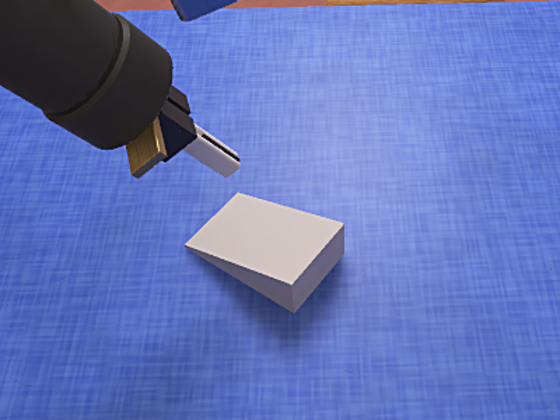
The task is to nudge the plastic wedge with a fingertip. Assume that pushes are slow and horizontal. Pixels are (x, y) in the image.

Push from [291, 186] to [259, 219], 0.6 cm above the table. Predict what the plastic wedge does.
It slides, and turns counterclockwise by about 20° (seen from above).
